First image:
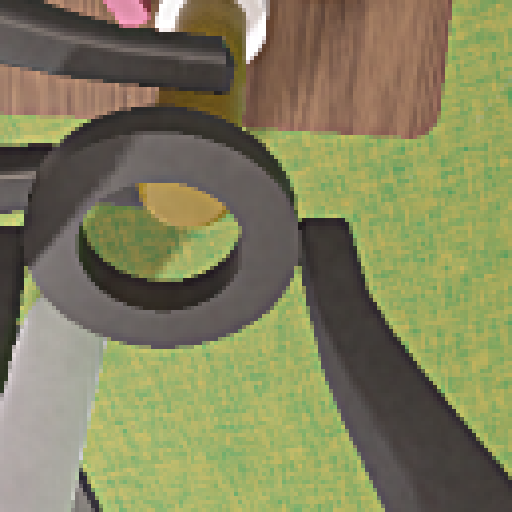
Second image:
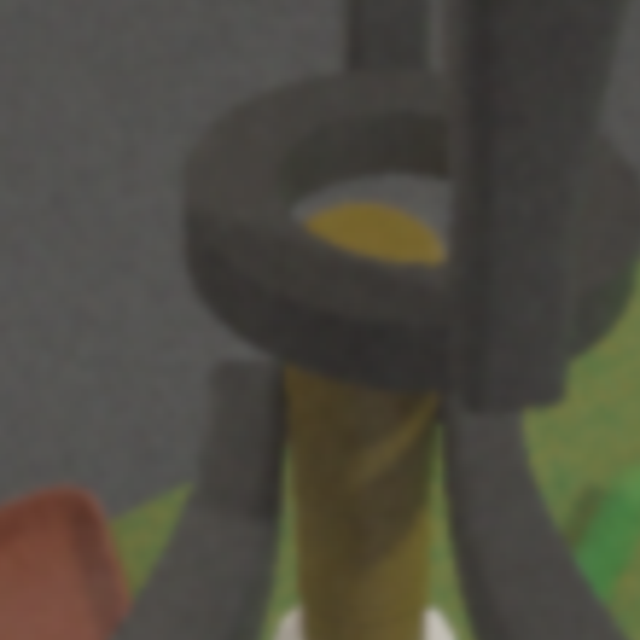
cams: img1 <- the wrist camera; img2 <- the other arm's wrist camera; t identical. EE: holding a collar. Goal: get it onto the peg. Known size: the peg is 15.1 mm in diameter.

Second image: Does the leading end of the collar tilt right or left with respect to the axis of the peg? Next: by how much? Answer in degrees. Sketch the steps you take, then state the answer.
Leading end at (410, 248)
10 mm back along its center line: (419, 152)
If it were straight, that would be at (413, 157)
The difference has a component of 6.3 px right
At about 11.74 px/mm, that's 6.3 / 11.74 = 0.5 mm
Its tail end leans asin(0.5 / 10) = 3° that way, so its leading end points left
Answer: Left, 3 degrees
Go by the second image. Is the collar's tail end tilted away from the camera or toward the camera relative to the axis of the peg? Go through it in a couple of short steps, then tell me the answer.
If it were straight, the collar would be seen about 51° from end-on
It's seen about 55° from end-on
Its tail end leans 55 - 51 = 4° away from the camera, so its leading end points toward the camera
Answer: Away
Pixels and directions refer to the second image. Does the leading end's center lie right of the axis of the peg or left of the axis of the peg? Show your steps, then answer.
Leading end at (410, 248), peg at (361, 245)
Gap along the axis ≈ 2.0 mm
Pushed straight on, it lands at (410, 265)
Its miss has a component of 48.9 px right
Scale that way ≈ 11.04 px/mm
Offset = 48.9 / 11.04 = 4.4 mm
Answer: Right
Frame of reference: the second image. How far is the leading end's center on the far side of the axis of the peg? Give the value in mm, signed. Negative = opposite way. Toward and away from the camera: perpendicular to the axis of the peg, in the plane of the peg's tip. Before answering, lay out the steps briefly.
The second image: leading end at (410, 248), peg at (361, 245)
The first image: leading end at (162, 219), peg at (186, 192)
Let g be the gap along the axis, d the offset away from the second image's camera, and s the offset to the right in the second image
s ≈ 4.4 mm
In the second image it looks -0.3 mm out along the axis: 0.77 g + 0.63 d - 0.01 s = -0.3
In the first image it looks -3.1 mm across the axis (right is positive): 1.0 d - 0.06 s = -3.1
Solving: g = 2.0 mm, d = -2.8 mm
Answer: -2.8
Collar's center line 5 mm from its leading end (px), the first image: (160, 240)
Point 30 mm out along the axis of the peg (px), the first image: (168, 319)
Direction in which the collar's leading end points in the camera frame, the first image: [0.01, -0.58, 0.81]
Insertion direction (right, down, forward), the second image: [-0.02, 0.73, 0.68]
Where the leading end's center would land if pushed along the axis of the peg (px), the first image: (163, 212)
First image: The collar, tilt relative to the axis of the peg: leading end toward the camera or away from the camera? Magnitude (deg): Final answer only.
Toward, 3 degrees
